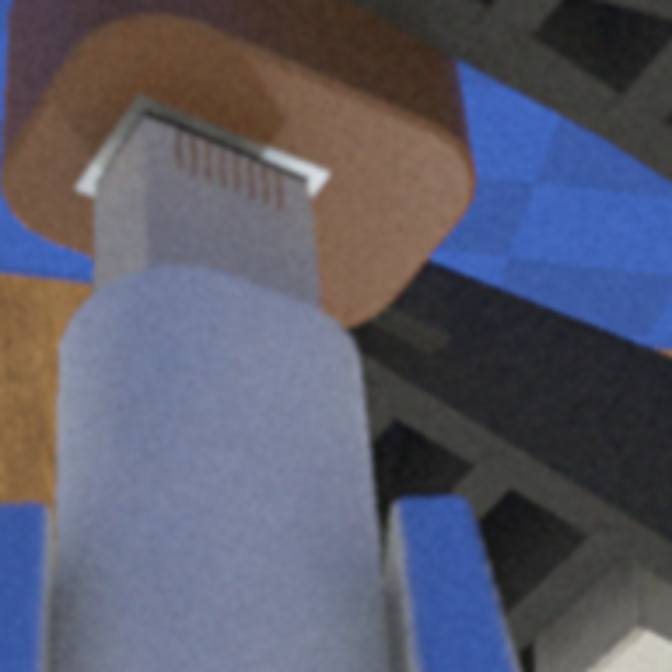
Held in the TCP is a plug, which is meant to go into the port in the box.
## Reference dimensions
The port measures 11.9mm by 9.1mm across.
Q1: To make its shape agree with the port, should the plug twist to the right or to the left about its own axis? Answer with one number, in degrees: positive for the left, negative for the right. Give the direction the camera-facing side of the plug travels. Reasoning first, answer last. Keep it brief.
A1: Across its leading end, its midline runs from x=118, y=150 to x=282, y=215
Matched to the port, that would run from x=118, y=150 to x=282, y=215
So it's rolled about 0°
So: 0

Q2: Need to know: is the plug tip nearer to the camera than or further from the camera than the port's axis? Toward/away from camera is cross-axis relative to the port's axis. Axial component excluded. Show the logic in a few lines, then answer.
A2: Leading end at x=201, y=183, port at x=202, y=180
Gap along the axis ≈ 2.5 mm
Pushed straight in, it lands at x=200, y=157
Its miss has a component of 23.5 px nearer to the camera
Scale that way ≈ 12.03 px/mm
Offset = 23.5 / 12.03 = 2.0 mm
So: Nearer

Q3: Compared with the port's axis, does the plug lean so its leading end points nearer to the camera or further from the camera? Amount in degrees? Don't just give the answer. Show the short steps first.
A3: If it were straight, the plug would be seen about 41° from end-on
It's seen about 41° from end-on
Its rear end leans 41 - 41 = 0°
So: 0 degrees
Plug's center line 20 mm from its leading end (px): x=212, y=421
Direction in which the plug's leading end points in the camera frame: [-0.03, -0.73, 0.68]
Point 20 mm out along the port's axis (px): x=212, y=412
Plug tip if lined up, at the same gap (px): x=203, y=207
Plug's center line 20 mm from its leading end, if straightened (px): x=211, y=421
